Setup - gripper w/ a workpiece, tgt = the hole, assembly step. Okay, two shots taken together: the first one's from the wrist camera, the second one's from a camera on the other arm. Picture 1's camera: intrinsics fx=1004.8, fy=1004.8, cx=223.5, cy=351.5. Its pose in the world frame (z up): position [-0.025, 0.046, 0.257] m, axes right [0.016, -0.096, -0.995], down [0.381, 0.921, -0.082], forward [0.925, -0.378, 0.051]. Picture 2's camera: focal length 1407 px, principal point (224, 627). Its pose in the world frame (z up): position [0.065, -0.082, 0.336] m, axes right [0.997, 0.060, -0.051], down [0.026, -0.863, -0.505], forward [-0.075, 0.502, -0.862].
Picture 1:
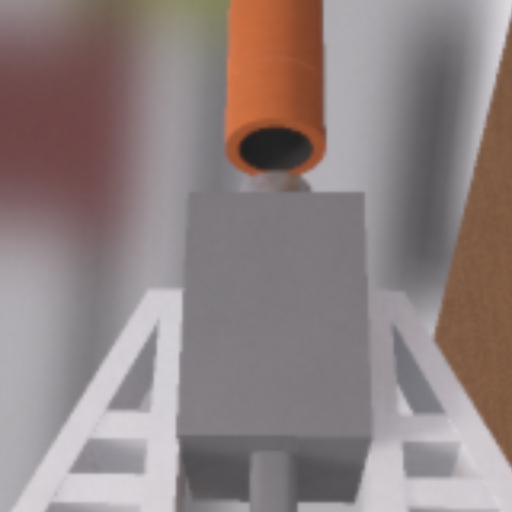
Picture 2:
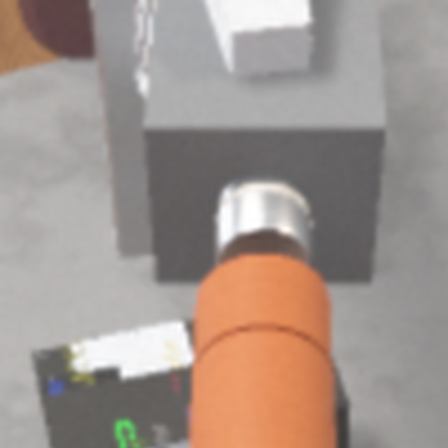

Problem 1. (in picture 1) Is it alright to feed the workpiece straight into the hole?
Yes. It's lined up and straight, so slide it straight in.
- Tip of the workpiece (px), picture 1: (275, 191)
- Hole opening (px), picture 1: (275, 150)
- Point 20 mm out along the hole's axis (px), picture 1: (274, 332)
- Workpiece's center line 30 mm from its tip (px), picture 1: (273, 492)
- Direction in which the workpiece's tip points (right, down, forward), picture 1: [0.03, -0.91, 0.42]
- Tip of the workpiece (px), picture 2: (263, 263)
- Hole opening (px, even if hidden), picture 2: (263, 307)
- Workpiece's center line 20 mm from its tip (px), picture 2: (264, 99)
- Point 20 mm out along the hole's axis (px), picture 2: (264, 135)
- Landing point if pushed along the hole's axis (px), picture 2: (263, 307)
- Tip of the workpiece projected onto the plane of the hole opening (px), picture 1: (276, 150)
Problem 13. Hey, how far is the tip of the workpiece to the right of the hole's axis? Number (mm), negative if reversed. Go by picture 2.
0.0
